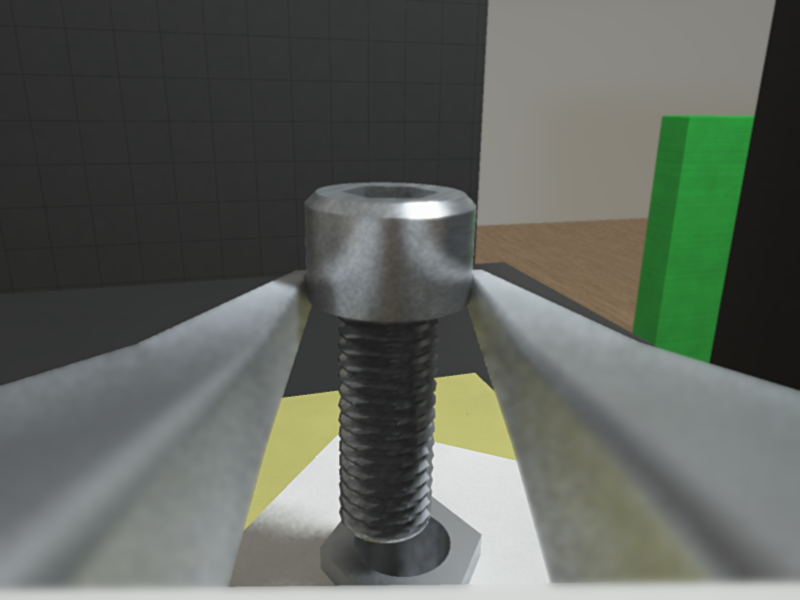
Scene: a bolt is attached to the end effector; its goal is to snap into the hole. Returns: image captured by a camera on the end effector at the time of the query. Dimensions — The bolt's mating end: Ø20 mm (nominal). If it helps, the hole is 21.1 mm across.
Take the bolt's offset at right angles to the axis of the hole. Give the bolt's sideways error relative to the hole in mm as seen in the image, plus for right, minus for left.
-4 mm
